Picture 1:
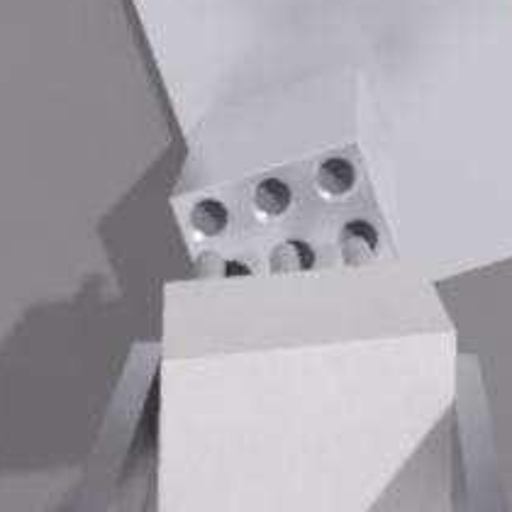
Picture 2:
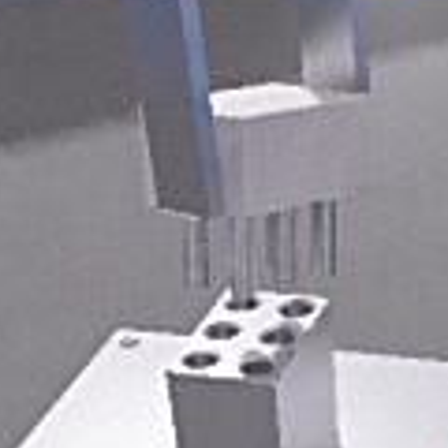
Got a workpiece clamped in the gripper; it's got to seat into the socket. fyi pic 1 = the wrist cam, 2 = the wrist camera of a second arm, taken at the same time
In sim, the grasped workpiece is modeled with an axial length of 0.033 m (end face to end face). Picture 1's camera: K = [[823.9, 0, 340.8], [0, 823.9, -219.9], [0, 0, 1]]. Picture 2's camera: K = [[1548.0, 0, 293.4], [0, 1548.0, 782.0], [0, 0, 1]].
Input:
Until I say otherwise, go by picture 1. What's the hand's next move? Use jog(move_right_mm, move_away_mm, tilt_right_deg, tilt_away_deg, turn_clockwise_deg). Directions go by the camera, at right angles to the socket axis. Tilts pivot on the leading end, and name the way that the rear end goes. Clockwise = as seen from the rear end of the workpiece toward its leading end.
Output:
jog(-1.6, -3.2, -12, 7, -21)
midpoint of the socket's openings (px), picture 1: (283, 230)
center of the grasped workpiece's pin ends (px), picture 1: (282, 295)
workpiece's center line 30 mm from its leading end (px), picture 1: (308, 434)
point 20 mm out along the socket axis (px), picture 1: (269, 309)
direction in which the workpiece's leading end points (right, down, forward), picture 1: [-0.18, 0.02, 0.98]
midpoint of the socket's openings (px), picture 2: (249, 333)
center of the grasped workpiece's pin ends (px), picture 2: (260, 279)
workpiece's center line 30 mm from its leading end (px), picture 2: (259, 114)
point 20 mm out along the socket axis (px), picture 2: (240, 238)
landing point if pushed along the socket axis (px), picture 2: (266, 335)
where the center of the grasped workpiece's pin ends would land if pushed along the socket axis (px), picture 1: (289, 249)
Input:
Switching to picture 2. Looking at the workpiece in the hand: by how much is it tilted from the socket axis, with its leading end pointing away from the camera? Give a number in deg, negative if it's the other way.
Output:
-12.4
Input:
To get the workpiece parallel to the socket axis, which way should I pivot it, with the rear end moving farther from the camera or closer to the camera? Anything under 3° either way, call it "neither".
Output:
closer
